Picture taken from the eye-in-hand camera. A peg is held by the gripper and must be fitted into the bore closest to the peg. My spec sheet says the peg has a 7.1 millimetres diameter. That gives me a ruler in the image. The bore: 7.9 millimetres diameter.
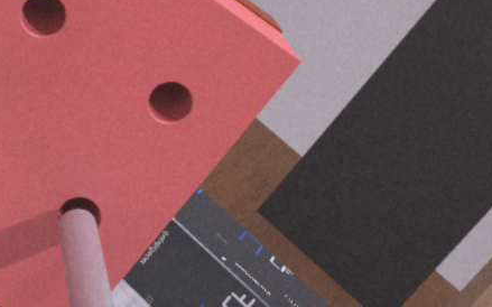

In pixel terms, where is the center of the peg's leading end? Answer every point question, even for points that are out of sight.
(76, 223)

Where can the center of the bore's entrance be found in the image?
(79, 217)

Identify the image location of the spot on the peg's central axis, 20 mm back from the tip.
(89, 293)

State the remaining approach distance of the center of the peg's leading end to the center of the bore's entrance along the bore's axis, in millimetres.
1.5 mm

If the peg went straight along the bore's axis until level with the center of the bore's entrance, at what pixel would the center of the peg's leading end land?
(76, 219)

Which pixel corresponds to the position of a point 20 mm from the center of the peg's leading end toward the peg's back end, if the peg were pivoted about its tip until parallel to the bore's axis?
(77, 285)

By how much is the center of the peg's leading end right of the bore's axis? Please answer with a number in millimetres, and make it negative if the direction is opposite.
-0.5

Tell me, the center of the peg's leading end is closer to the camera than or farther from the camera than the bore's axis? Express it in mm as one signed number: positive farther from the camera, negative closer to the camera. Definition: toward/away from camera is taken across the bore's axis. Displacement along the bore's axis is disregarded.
0.4

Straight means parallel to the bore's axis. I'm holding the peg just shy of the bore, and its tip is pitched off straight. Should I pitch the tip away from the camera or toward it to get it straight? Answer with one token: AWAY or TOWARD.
AWAY

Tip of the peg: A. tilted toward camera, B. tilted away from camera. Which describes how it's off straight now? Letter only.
A

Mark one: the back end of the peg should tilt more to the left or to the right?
left
